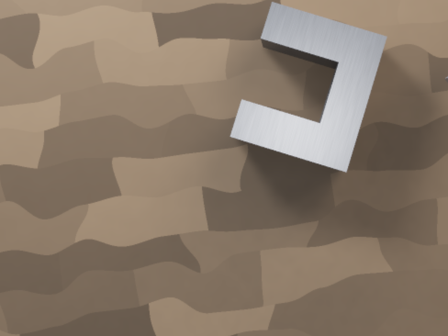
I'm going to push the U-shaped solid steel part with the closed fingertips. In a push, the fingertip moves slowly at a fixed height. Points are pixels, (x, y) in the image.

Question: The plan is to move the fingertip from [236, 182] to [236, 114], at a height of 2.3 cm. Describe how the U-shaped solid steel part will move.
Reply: It slides, and turns clockwise by about 15° (seen from above).
